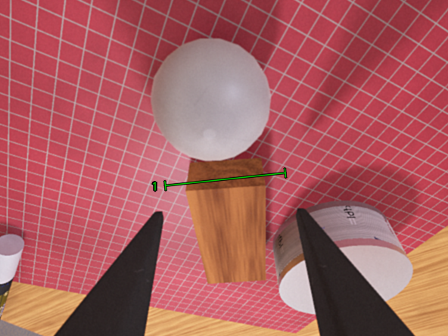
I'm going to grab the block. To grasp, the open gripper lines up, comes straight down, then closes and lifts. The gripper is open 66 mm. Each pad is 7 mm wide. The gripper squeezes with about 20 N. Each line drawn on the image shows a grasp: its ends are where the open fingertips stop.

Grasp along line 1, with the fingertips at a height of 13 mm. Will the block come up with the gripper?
Yes.
